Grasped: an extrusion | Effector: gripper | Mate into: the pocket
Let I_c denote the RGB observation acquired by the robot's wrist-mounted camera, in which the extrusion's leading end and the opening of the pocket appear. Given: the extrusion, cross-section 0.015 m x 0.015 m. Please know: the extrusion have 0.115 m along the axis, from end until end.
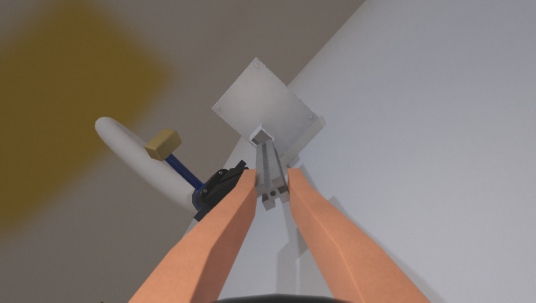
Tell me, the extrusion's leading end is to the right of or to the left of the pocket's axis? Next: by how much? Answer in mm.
5.1 mm right

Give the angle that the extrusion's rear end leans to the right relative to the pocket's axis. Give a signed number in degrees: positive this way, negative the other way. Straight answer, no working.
1

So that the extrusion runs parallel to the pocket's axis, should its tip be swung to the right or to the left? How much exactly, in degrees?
1° right

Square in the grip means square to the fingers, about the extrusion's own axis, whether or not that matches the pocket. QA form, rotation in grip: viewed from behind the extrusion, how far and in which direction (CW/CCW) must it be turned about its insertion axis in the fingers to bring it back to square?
23° CW

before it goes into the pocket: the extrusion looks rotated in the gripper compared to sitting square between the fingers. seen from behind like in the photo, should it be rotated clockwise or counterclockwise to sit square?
clockwise

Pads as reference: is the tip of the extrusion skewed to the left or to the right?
Left

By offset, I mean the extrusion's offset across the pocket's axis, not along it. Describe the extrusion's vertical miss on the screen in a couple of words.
Too far down

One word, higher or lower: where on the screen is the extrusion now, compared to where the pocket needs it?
lower

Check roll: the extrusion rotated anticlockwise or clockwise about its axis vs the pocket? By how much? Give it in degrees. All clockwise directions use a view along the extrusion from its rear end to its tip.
23° clockwise
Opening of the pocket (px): [261, 139]
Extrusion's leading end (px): [267, 148]
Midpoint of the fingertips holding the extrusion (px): [272, 181]
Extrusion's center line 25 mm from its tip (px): [267, 154]
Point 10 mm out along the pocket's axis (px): [261, 141]
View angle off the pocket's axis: 11°
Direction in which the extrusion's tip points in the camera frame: [-0.03, -0.21, 0.98]

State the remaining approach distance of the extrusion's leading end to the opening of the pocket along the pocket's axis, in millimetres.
Unclear when looking along the axis: probably 0 to 26 mm. A side view would help.
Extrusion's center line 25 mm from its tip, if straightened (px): [267, 154]
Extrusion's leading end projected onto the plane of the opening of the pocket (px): [266, 144]
